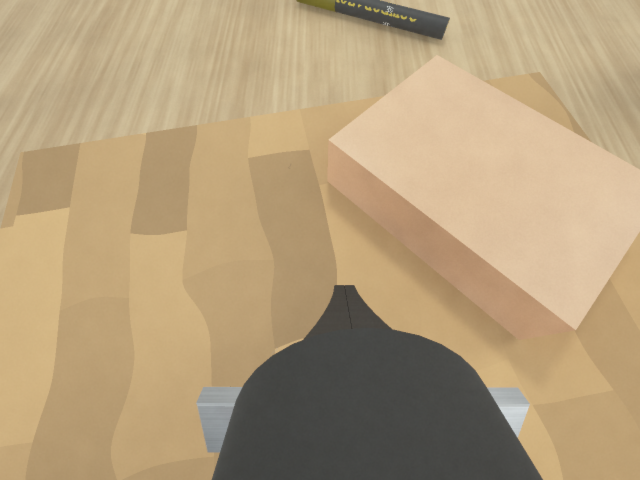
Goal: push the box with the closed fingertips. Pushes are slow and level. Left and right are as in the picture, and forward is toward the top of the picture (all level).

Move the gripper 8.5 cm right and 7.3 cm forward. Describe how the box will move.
It slides along with almost no turn.

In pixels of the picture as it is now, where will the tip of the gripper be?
[488, 168]
